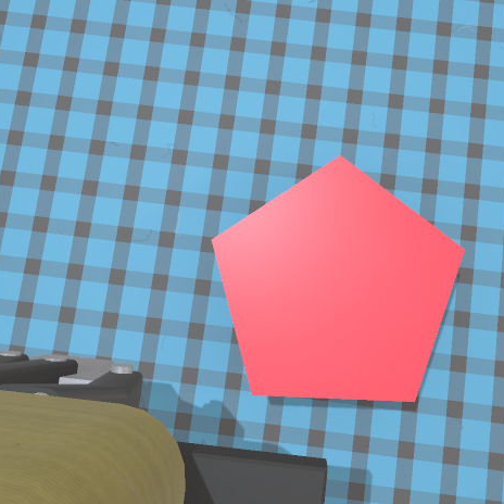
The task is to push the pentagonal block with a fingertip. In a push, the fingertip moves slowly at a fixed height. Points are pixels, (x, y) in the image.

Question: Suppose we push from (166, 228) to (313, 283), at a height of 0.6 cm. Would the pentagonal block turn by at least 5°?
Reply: No.

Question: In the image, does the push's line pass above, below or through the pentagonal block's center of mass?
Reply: Through it

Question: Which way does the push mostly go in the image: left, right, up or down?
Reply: right
